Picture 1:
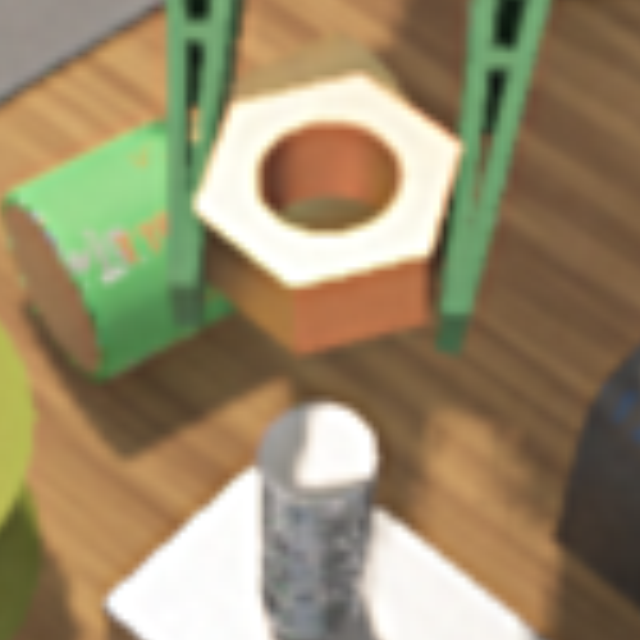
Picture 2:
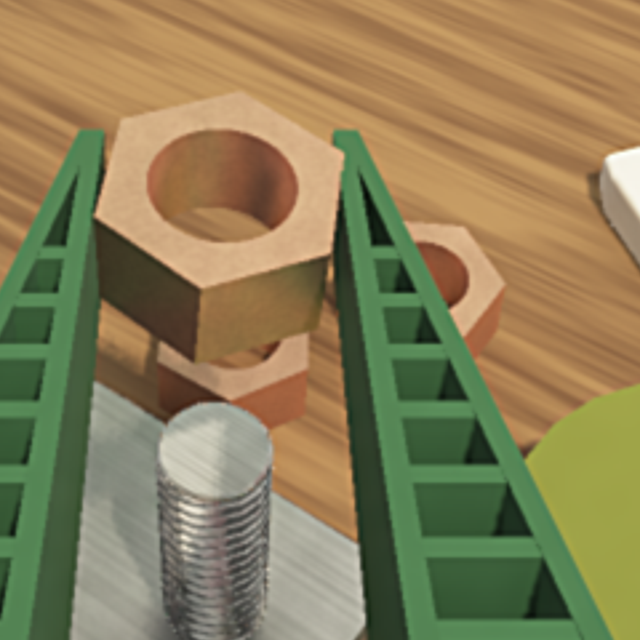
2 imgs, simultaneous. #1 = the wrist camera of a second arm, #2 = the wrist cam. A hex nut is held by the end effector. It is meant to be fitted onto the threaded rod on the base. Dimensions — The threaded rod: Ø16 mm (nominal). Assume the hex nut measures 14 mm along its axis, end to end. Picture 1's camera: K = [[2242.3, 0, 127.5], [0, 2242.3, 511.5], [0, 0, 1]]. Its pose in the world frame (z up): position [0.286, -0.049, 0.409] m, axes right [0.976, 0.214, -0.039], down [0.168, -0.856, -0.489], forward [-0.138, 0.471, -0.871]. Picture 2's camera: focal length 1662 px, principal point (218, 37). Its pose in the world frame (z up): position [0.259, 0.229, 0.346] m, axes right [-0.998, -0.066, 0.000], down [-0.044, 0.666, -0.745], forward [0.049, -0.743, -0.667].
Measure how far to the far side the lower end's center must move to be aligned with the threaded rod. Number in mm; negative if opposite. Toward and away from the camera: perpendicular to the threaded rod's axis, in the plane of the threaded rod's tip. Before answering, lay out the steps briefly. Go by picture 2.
Picture 2: lower end at (215, 262), threaded rod at (214, 448)
Picture 1: lower end at (330, 252), threaded rod at (316, 453)
Let g be the gap along the axis, d the offset away from picture 2's camera, and s the offset to the right in picture 2
s ≈ 0.1 mm
In picture 2 it looks 20.9 mm out along the axis: 0.56 g + 0.83 d = 20.9
In picture 1 it looks 23.1 mm out along the axis: 0.51 g - 0.86 d + 0.04 s = 23.1
Solving: g = 41.0 mm, d = -2.5 mm
Final answer: +2.5

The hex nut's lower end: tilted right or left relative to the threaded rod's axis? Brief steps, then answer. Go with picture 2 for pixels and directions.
Lower end at (215, 262)
10 mm back along its center line: (220, 205)
If it were straight, that would be at (215, 204)
The difference has a component of 5.4 px right
At about 8.95 px/mm, that's 5.4 / 8.95 = 0.6 mm
Its top leans asin(0.6 / 10) = 3° that way, so its lower end points left
Final answer: left
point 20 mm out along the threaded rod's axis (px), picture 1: (322, 369)
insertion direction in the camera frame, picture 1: [0.04, 0.49, 0.87]
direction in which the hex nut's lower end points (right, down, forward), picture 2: [-0.06, 0.73, 0.68]
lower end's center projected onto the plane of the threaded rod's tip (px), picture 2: (215, 464)
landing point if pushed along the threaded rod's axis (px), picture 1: (317, 436)
